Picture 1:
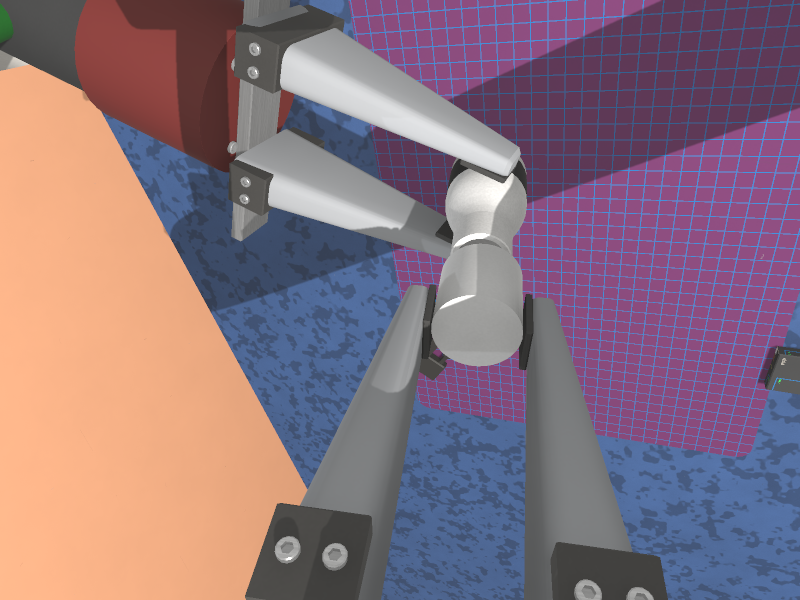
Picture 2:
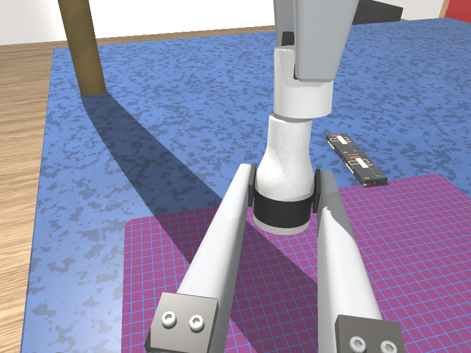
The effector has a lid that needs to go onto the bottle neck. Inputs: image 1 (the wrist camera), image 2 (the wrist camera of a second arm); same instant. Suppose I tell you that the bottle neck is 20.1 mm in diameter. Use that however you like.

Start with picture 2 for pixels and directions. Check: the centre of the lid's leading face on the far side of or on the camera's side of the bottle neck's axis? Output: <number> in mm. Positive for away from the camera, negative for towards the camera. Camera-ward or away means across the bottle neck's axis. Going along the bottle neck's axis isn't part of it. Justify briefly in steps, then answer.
Picture 2: leading end at (302, 111), bottle neck at (290, 116)
Picture 1: leading end at (481, 278), bottle neck at (480, 259)
Let g be the gap along the axis, d the offset away from picture 2's camera, and s the offset to the right in picture 2
s ≈ 4.9 mm
In picture 2 it looks 3.1 mm out along the axis: 0.97 g + 0.25 d = 3.1
In picture 1 it looks 0.7 mm across the axis (right is positive): 0.96 d - 0.28 s = 0.7
Solving: g = 2.6 mm, d = 2.2 mm
Answer: 2.2
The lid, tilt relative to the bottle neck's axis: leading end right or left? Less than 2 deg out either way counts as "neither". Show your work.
Leading end at (302, 111)
10 mm back along its center line: (303, 89)
If it were straight, that would be at (304, 89)
The difference has a component of 1.5 px left
At about 2.22 px/mm, that's 1.5 / 2.22 = 0.7 mm
Its back end leans asin(0.7 / 10) = 4° that way, so its leading end points right
Answer: right
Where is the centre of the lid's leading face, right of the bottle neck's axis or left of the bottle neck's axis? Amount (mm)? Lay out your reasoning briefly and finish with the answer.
Leading end at (302, 111), bottle neck at (290, 116)
Gap along the axis ≈ 2.6 mm
Pushed straight on, it lands at (301, 116)
Its miss has a component of 10.6 px right
Scale that way ≈ 2.16 px/mm
Offset = 10.6 / 2.16 = 4.9 mm
Answer: 4.9 mm right
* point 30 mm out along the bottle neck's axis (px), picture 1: (475, 321)
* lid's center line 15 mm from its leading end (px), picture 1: (479, 305)
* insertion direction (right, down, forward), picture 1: [0.14, -0.63, 0.76]
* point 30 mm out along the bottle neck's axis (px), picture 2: (297, 48)
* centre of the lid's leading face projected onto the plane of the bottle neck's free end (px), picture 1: (481, 273)
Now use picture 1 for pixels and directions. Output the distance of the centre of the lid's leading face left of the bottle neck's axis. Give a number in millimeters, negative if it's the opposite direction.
-0.7
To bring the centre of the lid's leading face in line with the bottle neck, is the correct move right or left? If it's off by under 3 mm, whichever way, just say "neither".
neither
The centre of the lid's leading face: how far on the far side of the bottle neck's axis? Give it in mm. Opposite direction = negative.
5.3
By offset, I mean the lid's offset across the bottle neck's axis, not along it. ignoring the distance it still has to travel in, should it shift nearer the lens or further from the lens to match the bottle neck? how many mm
nearer the lens, 5.3 mm
